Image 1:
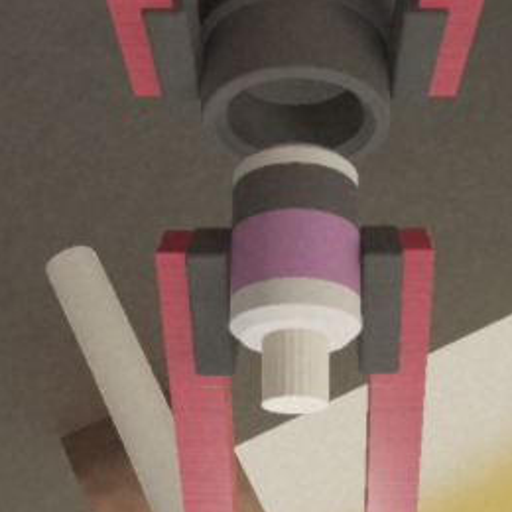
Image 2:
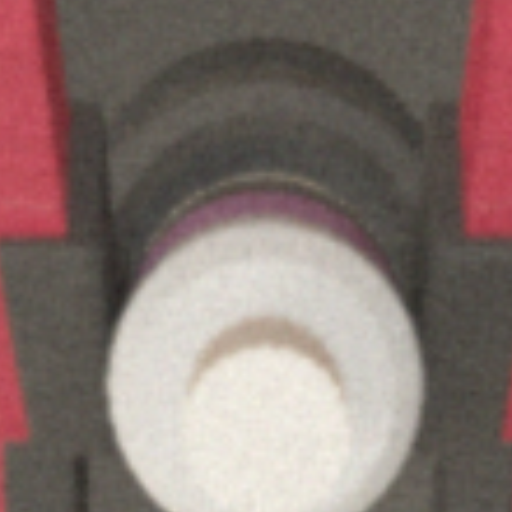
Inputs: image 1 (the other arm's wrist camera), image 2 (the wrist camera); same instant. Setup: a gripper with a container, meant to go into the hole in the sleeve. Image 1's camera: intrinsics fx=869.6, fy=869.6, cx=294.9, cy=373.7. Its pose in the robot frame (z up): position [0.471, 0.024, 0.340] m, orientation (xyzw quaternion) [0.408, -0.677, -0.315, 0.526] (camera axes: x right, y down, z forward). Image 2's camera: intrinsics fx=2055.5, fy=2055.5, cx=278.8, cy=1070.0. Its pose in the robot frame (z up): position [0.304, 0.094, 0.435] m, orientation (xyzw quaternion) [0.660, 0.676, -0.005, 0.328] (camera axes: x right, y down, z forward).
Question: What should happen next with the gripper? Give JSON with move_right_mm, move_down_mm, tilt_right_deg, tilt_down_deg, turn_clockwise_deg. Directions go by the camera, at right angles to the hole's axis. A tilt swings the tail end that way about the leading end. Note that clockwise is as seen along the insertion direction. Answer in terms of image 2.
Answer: {"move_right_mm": 0.0, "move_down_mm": 0.0, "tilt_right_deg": 0, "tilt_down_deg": 0, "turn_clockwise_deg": 0}

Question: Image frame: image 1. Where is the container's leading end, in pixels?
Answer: x=295, y=170

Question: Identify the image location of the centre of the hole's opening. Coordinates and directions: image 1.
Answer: x=295, y=127

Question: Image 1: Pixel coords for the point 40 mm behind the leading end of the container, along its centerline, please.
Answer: x=295, y=376

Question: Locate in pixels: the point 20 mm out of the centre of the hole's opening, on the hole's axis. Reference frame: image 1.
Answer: x=295, y=223

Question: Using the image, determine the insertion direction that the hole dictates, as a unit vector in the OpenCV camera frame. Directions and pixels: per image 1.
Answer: [0.00, -0.96, 0.29]

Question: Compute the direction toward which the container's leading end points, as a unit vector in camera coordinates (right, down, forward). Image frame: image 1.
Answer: [0.00, -0.96, 0.29]

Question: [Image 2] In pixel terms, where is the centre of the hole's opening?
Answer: x=265, y=295

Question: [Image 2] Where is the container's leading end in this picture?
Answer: x=265, y=314

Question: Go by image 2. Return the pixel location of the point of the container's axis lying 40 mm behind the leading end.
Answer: x=265, y=418

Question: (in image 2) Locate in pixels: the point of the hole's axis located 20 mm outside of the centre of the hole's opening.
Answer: x=265, y=338

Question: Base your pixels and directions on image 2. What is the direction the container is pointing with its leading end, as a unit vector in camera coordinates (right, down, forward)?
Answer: [-0.01, -0.50, 0.87]

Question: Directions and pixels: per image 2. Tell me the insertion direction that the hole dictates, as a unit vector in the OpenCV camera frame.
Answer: [-0.01, -0.50, 0.87]

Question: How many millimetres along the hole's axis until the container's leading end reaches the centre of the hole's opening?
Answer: 9.3 mm

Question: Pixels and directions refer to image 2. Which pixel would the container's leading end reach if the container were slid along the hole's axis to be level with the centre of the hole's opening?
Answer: x=265, y=295

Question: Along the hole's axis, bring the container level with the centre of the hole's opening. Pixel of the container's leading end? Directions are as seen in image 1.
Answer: x=295, y=127
